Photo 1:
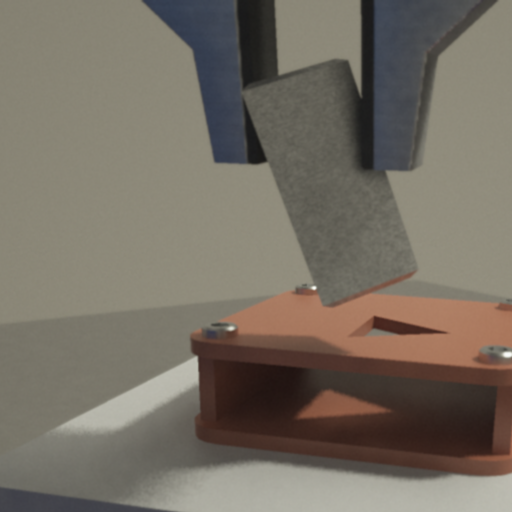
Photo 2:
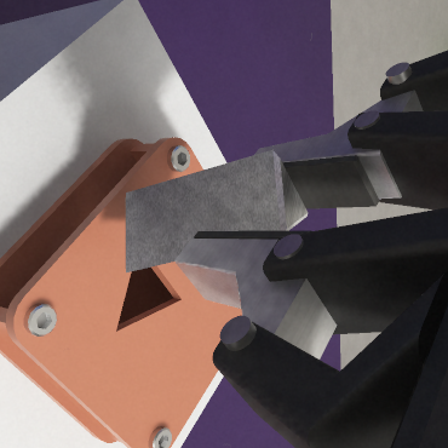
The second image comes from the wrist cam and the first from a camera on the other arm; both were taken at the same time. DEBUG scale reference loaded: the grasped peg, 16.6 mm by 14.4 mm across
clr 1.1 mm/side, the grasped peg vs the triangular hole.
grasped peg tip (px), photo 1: (366, 292)
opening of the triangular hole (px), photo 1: (390, 328)
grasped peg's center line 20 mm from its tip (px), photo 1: (322, 171)
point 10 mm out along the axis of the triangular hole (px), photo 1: (392, 275)
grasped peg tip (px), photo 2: (137, 239)
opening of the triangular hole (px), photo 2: (147, 290)
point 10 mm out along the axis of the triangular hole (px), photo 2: (178, 296)
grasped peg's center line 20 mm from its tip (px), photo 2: (223, 217)
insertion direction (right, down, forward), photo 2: [-0.81, -0.07, 0.58]
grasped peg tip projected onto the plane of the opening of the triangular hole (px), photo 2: (107, 235)
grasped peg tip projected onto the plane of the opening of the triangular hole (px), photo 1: (364, 349)

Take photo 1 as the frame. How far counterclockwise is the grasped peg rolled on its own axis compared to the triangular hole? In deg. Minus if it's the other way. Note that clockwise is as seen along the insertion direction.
0

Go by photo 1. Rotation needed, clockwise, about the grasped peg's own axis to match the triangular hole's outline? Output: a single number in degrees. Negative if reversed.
0

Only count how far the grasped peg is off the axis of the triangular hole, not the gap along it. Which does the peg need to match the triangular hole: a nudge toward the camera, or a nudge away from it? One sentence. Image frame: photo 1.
It needs a nudge away from the camera.

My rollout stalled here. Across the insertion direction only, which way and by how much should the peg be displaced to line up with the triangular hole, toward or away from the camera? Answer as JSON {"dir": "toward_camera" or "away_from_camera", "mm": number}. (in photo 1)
{"dir": "away_from_camera", "mm": 16.8}

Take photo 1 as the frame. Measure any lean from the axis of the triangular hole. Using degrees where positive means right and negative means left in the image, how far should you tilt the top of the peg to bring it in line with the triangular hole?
21°

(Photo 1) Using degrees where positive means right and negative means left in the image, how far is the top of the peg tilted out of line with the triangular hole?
-21°

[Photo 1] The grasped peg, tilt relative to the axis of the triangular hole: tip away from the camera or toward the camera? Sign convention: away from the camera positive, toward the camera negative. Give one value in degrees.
-3

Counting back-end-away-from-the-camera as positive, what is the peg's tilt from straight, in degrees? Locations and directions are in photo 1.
3 degrees

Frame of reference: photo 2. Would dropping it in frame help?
Yes
